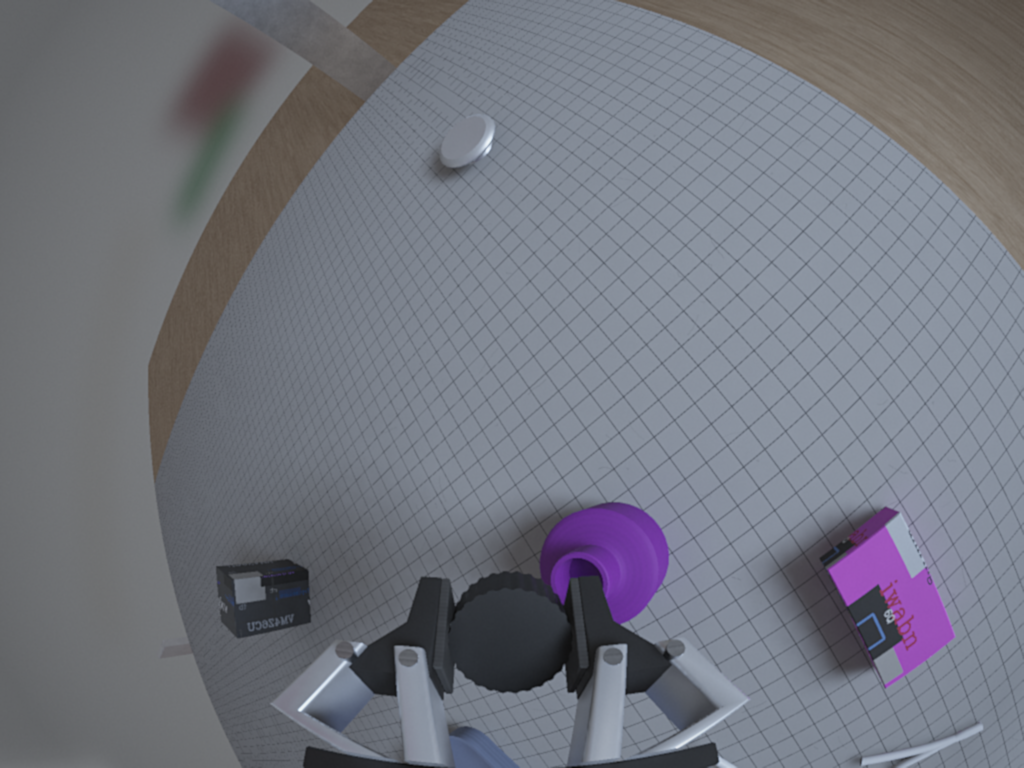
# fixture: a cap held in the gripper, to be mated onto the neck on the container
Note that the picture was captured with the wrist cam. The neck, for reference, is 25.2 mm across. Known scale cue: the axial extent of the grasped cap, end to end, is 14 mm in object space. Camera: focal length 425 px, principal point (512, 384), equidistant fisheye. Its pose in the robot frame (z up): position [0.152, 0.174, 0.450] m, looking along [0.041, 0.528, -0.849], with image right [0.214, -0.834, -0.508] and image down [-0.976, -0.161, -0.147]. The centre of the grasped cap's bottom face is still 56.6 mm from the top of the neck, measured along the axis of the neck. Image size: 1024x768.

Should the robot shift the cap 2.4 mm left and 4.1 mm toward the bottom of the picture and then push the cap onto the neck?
Not yet. Swing the cap's tail end 32° left and 2° toward the top of the picture, pivoting on its leading end. Then make that move, and guide it straight on.
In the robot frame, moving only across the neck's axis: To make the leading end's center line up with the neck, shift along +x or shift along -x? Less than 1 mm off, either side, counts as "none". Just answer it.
-x
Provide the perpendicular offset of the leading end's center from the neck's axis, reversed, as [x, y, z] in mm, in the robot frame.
[-4.5, 1.3, 0.0]
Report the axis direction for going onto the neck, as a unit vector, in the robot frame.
[0.00, 0.00, -1.00]
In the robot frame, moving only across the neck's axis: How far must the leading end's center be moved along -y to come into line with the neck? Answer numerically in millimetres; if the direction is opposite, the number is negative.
-1.3
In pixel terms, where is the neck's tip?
(578, 582)
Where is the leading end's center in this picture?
(509, 621)
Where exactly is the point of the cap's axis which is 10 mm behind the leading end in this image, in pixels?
(510, 637)
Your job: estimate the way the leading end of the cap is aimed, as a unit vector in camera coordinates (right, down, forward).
[-0.02, 0.13, 0.99]
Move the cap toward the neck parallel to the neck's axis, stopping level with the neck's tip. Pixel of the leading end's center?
(584, 573)
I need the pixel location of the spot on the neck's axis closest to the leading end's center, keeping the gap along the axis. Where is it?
(502, 632)
